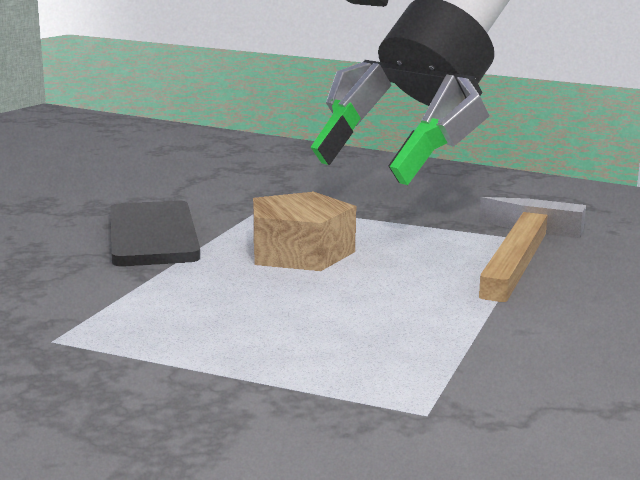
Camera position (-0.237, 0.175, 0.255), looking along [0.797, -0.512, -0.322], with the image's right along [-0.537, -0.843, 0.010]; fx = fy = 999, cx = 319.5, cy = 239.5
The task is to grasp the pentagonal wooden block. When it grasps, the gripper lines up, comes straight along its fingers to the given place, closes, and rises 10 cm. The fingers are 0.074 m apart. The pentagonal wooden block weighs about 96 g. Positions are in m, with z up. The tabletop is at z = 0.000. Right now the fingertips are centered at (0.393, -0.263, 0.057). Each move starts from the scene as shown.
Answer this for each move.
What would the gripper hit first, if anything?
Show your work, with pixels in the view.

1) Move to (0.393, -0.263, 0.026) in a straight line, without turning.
Path of the gripper's tip: (357, 165) to (356, 203)
Height above the table: 0.057 m to 0.026 m
Nothing is in the way.
Answer: Nothing

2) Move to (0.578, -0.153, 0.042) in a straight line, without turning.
Path of the gripper's tip: (357, 165) to (136, 152)
Height above the table: 0.057 m to 0.042 m
Nothing is in the way.
Answer: Nothing
